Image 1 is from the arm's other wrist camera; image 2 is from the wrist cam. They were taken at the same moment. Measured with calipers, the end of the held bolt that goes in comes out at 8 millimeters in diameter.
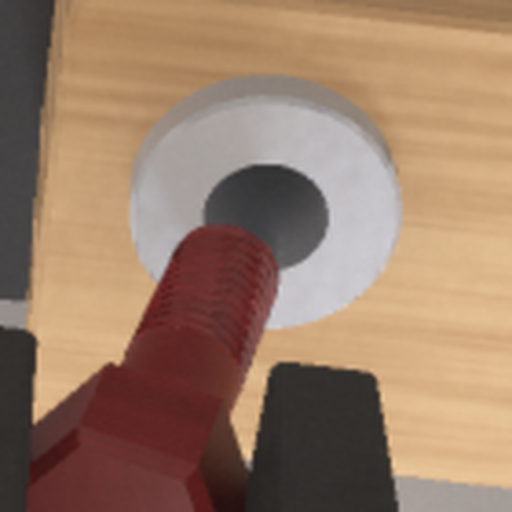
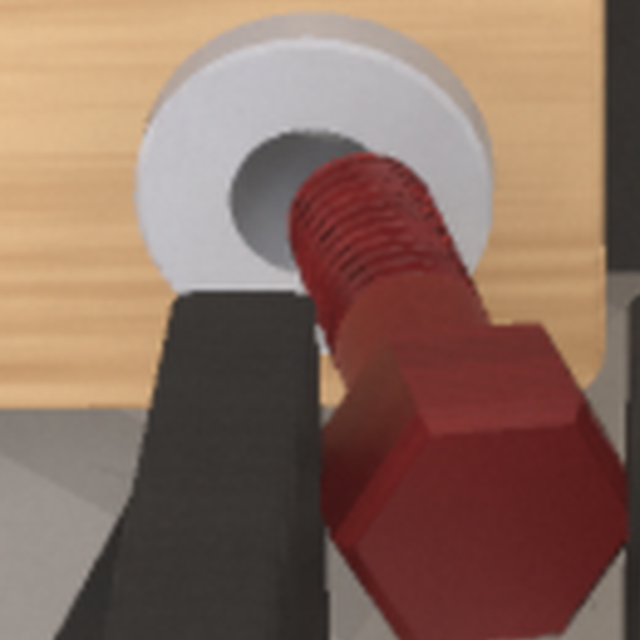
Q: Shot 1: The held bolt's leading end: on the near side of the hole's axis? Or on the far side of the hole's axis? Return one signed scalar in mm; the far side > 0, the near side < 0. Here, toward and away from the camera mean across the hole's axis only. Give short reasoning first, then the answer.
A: Shot 1: tip at (226, 270), hole at (265, 218)
Shot 2: tip at (358, 216), hole at (313, 203)
Let g be the gap along the axis, d the offset away from shot 1's camera, and s the offset to the right in shot 1
s ≈ -3.1 mm
In shot 1 it looks 3.4 mm out along the axis: 0.52 g + 0.86 d + 0.02 s = 3.4
In shot 2 it looks 0.4 mm out along the axis: 0.48 g - 0.81 d + 0.33 s = 0.4
Solving: g = 4.8 mm, d = 1.1 mm
Final answer: +1.1
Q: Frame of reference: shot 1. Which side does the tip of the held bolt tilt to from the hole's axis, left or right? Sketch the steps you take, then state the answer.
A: Tip at (226, 270)
20 mm back along its center line: (157, 432)
If it were straight, that would be at (237, 444)
The difference has a component of 79.1 px left
At about 16.1 px/mm, that's 79.1 / 16.1 = 4.9 mm
Its rear end leans asin(4.9 / 20) = 14° that way, so its tip points right
Final answer: Right
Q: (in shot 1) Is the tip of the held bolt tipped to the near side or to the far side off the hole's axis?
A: Far side
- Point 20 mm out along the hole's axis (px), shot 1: (282, 381)
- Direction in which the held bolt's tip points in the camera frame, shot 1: [0.30, -0.40, 0.87]
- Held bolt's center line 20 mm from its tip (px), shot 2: (442, 411)
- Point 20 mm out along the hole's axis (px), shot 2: (285, 402)
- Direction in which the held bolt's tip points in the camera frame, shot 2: [-0.25, -0.43, 0.87]
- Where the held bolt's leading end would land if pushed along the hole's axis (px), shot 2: (363, 174)
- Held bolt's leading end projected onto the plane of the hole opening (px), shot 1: (223, 235)
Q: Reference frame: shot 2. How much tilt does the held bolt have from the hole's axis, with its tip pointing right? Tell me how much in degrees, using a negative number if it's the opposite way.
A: -14
